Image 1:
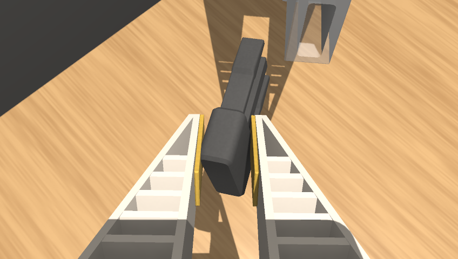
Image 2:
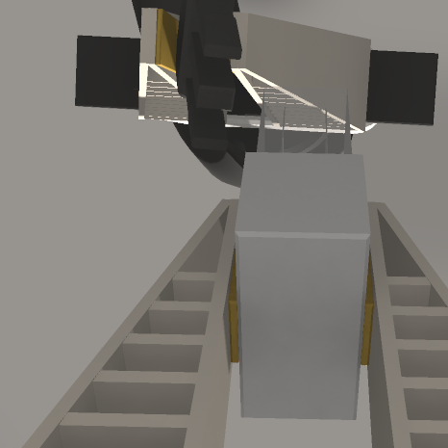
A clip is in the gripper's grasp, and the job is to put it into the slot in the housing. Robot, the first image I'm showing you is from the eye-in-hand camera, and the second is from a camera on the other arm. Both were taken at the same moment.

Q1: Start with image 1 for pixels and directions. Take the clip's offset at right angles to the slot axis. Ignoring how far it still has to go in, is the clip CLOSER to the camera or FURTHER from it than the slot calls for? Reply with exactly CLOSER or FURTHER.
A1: FURTHER

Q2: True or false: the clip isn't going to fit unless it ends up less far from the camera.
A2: True

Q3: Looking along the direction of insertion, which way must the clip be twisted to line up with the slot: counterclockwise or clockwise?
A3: clockwise

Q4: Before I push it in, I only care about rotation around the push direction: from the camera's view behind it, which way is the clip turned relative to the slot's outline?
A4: Counterclockwise

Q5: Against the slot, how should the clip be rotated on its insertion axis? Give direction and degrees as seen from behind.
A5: Clockwise 10°

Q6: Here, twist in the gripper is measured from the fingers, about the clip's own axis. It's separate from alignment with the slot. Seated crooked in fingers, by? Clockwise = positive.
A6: -10°

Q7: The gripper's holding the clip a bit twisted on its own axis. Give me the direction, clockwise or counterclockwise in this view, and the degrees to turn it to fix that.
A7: Clockwise, 10°

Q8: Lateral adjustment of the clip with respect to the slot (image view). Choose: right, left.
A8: Right

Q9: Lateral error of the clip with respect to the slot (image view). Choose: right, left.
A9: Left

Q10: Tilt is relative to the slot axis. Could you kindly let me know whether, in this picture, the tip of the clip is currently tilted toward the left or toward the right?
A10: The tip is tilted toward the right.

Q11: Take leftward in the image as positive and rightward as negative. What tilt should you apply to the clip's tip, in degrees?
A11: 10°

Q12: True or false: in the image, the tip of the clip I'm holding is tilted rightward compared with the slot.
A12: True
